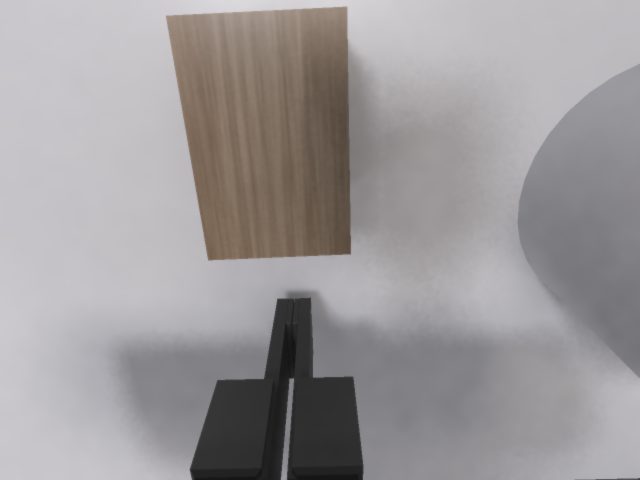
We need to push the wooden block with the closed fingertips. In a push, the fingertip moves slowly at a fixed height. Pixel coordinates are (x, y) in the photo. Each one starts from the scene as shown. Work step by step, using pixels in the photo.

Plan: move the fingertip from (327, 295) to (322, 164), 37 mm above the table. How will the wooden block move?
Center of mass: (279, 128)
Looking along the push, its line passes 10 mm right of the center of mass.
Pushing on the right turns it counterclockwise.
Answer: It slides, and turns counterclockwise by about 15° (seen from above).

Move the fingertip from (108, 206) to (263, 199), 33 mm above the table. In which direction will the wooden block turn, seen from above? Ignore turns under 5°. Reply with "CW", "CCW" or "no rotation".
Center of mass: (279, 128)
Looking along the push, its line passes 15 mm right of the center of mass.
Pushing on the right turns it counterclockwise.
Answer: CCW
